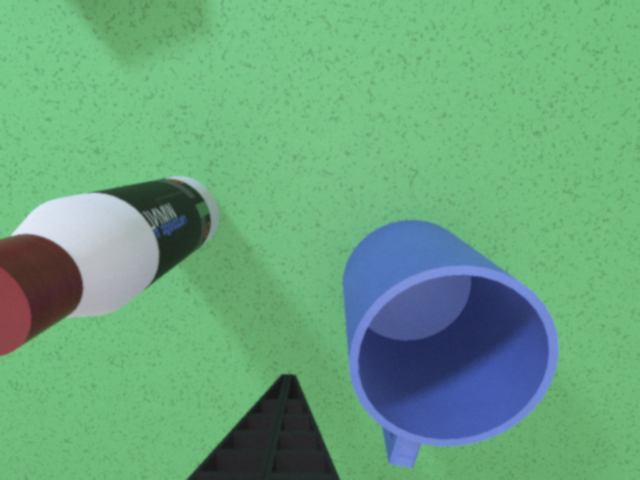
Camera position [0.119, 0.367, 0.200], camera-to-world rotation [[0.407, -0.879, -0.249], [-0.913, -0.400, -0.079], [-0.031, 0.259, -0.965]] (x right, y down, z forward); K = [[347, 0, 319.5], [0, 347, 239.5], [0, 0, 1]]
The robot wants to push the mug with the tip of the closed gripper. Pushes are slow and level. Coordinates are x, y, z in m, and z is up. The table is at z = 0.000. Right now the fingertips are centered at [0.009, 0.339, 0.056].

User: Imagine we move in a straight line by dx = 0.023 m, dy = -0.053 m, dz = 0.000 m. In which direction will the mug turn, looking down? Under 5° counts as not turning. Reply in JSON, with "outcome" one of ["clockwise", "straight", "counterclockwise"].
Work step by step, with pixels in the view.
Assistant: The push goes from [289, 386] to [407, 390].
In the view, it goes mostly right.
The center of mass is at [418, 318]. Projected to the push's height, it's at [430, 341].
The push's line passes below the center of mass.
Pushing right, below the center of mass, turns it counterclockwise.
Answer: {"outcome": "counterclockwise"}
